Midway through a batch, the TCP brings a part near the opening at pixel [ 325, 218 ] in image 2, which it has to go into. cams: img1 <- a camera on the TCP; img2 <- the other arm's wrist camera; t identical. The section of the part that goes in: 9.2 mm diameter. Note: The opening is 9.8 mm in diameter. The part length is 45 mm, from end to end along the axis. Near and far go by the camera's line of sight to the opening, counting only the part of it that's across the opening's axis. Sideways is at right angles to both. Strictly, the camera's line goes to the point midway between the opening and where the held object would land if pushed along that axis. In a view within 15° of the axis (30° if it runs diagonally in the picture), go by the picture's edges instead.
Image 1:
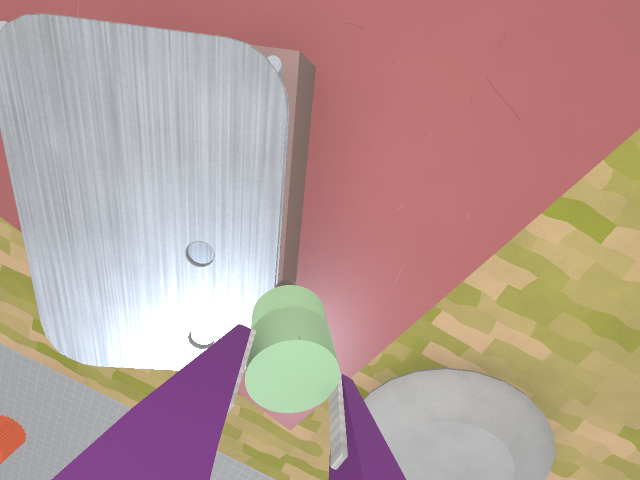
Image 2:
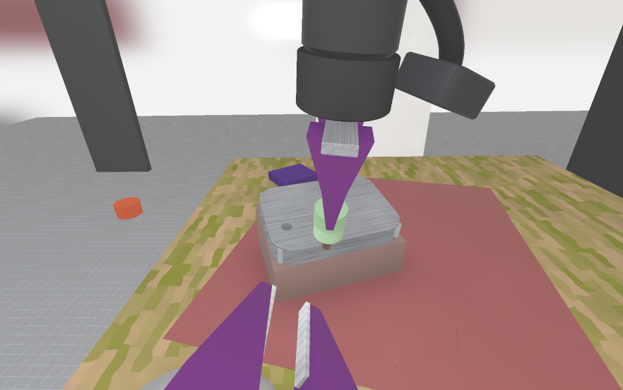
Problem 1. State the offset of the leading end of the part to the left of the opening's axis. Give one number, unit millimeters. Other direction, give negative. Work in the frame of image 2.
-3
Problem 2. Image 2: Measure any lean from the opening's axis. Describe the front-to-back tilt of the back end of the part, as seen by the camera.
Leaning toward the camera
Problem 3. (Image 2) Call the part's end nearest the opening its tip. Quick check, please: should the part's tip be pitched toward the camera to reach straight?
Yes
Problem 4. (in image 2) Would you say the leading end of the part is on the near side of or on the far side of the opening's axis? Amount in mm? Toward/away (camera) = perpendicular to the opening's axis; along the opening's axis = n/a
Near side, 34 mm
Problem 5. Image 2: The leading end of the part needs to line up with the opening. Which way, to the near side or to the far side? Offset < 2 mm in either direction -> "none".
Far side
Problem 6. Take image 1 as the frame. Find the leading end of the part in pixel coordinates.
[286, 289]
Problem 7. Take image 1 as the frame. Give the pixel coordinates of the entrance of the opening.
[199, 254]
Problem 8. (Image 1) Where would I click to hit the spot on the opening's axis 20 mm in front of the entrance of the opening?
[181, 279]
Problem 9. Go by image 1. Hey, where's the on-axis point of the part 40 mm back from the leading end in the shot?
[292, 365]
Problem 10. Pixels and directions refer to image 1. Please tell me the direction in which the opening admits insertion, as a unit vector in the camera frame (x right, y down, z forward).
[-0.05, -0.35, 0.94]
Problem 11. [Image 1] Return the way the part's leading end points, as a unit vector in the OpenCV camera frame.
[-0.13, -0.38, 0.92]
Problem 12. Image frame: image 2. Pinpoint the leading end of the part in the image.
[326, 245]
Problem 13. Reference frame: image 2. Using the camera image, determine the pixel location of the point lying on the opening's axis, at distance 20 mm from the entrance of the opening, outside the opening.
[327, 201]
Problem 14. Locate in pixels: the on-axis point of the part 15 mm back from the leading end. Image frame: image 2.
[328, 234]
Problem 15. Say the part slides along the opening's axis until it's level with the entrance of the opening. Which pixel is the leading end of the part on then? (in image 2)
[326, 246]
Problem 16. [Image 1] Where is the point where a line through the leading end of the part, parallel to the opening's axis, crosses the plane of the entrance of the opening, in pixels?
[287, 288]
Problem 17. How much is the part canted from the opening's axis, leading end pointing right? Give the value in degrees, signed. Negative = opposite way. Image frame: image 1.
-5
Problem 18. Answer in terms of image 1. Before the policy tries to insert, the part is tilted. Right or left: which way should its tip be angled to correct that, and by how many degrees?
Right, 5 degrees
